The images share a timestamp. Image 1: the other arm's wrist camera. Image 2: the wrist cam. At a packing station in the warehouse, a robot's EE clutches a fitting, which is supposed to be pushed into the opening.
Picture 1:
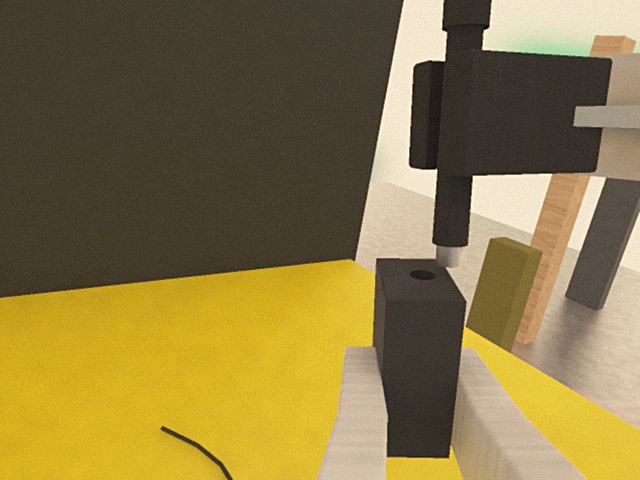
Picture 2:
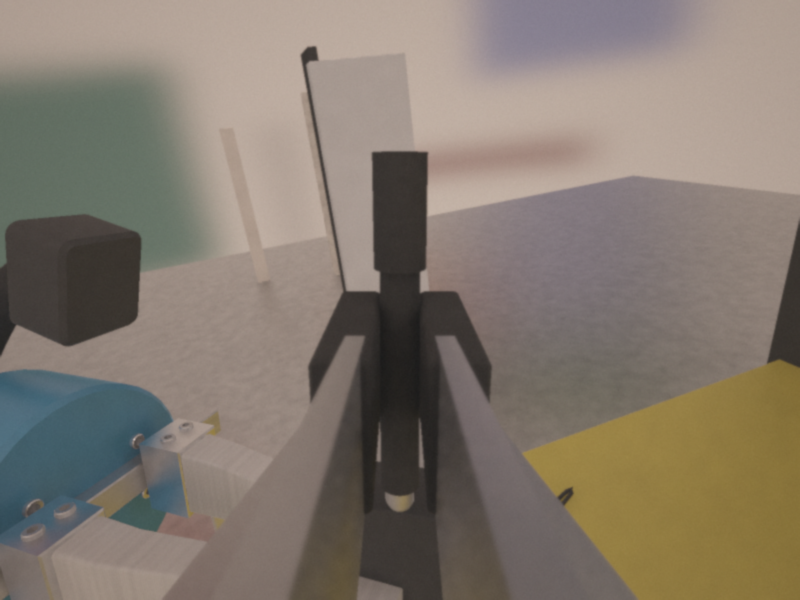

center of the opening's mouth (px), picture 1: (422, 275)
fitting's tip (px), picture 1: (448, 264)
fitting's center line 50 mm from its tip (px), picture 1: (465, 32)
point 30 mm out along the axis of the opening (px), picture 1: (432, 142)
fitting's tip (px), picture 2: (399, 503)
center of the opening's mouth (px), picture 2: (402, 491)
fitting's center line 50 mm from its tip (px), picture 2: (399, 271)
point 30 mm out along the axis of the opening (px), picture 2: (391, 368)
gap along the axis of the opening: 2 mm
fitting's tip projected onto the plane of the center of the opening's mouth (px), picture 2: (400, 511)
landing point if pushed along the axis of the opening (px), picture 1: (447, 272)

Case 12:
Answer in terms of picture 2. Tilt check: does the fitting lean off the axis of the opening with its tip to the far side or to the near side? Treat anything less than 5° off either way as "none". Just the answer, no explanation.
none

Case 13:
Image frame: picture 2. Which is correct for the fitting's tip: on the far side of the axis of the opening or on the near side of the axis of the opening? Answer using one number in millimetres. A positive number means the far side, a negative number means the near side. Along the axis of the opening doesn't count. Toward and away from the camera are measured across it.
-6

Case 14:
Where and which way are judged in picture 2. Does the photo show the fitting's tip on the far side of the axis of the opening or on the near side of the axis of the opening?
near side

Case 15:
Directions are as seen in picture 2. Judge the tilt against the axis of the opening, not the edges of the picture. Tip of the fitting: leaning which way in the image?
Left

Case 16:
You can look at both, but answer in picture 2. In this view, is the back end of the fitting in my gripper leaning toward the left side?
No

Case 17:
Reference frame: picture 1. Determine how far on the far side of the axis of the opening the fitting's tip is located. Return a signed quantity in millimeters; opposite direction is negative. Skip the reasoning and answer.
3

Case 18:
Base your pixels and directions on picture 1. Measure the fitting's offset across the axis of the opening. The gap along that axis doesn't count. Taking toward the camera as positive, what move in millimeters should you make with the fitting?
3 mm

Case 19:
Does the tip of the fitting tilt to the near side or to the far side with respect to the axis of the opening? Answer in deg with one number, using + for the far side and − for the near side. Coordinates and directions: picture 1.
-4.2

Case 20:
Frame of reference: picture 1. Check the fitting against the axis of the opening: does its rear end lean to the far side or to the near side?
far side
